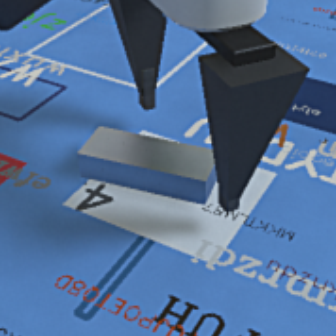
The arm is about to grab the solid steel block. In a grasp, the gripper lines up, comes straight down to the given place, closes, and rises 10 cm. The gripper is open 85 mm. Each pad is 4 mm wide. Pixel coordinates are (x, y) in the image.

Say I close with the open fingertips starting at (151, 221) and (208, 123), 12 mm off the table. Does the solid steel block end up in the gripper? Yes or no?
Yes
